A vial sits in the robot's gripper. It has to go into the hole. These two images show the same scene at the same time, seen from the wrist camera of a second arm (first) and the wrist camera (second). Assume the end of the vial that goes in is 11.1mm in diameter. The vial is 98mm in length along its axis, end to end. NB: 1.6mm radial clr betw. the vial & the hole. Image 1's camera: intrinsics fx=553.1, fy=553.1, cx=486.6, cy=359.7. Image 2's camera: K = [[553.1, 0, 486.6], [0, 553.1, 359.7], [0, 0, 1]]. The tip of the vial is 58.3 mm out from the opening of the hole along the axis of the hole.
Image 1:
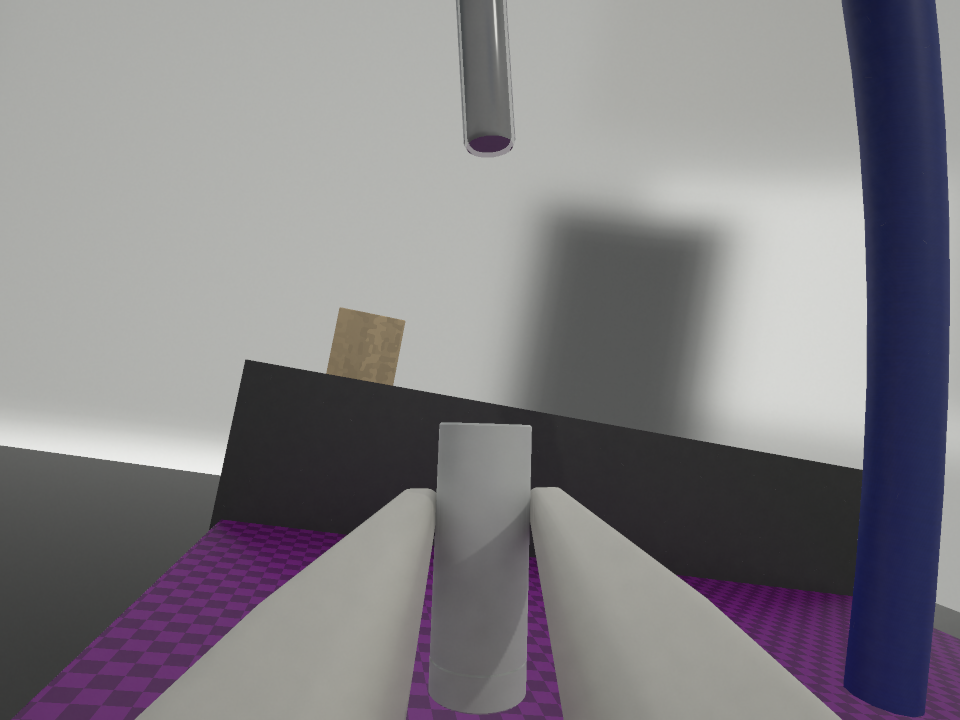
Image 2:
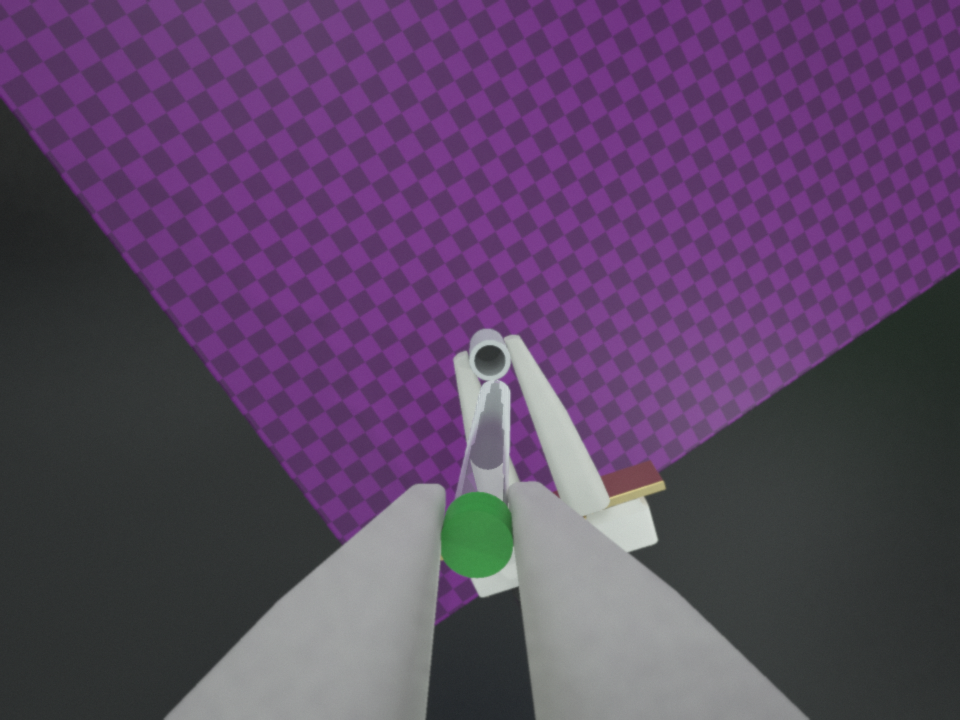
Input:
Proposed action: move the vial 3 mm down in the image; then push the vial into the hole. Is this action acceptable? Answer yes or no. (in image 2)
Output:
No. That move goes the wrong way. Swing the vial's rear end 4 degrees right and 3 degrees up in the image, pivoting on its tip. Shift the vial 3 mm up in the image. Then push it straight in.
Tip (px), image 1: x=489, y=146
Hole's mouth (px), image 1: x=485, y=423
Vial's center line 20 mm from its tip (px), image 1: x=484, y=57
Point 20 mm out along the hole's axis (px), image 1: x=488, y=327
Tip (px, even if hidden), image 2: x=494, y=394
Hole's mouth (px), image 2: x=489, y=360
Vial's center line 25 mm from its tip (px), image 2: x=491, y=416
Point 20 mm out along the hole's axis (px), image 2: x=491, y=368
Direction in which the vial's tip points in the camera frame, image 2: [0.05, -0.21, 0.98]
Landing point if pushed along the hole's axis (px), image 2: x=489, y=366
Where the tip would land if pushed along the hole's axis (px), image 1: x=480, y=423
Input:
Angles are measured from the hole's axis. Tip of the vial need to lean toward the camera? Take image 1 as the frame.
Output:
Yes
